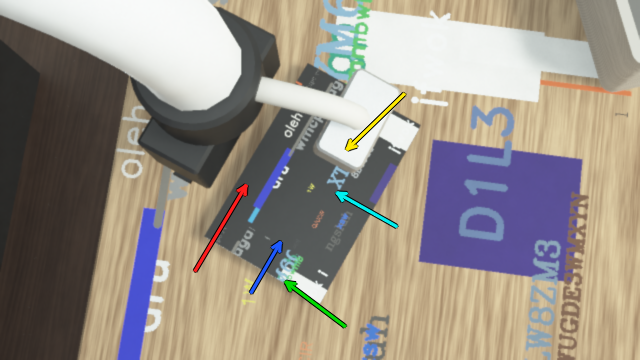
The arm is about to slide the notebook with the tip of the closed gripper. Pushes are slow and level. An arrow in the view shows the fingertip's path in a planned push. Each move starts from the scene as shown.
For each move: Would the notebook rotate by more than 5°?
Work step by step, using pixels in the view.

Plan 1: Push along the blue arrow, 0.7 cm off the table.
Center of mass: (313, 181)
Path: (251, 292) to (280, 242)
Looking along the push, its line passes 0.1 cm right of the center of mass.
That leaves almost no lever to turn it.
Answer: No.

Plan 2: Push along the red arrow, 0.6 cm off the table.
Center of mass: (313, 181)
Path: (195, 270) to (245, 185)
Looking along the push, its line passes 4.2 cm left of the center of mass.
Pushing on the left turns it clockwise.
Answer: Yes.
